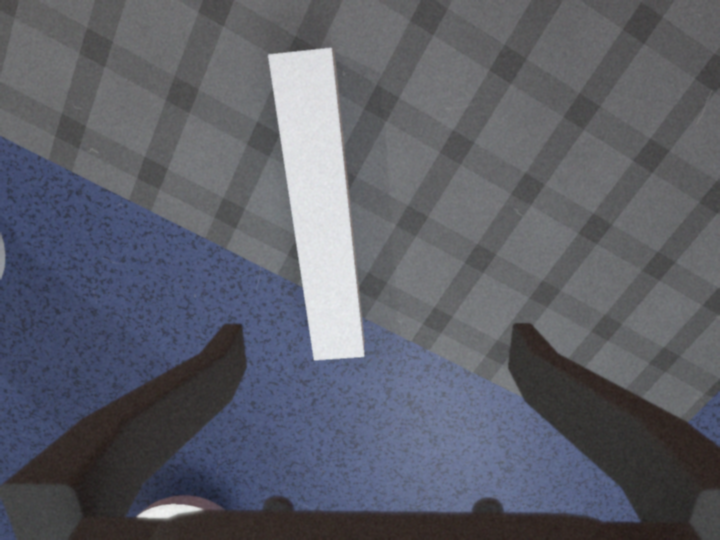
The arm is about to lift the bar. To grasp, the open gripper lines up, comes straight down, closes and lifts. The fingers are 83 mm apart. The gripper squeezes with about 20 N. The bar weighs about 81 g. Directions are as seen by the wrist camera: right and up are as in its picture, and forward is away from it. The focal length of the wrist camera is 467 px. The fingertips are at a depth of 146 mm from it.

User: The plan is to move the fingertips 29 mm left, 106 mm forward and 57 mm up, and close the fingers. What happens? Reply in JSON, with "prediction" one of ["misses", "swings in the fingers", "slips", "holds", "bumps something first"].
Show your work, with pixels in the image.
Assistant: Open fingertips: (240, 209) and (393, 208)
Their height above the table: 7 mm
Way in: clear.
The fingers overlap it by 12 mm from their tips.
Width at the pads: 29 mm
Once gripped, the pads press on it head-on.
Weight: about 81 g
Center of mass: (323, 218), 5 mm horizontally from the middle of where it's gripped
The pads can hold that.
Answer: {"prediction": "holds"}
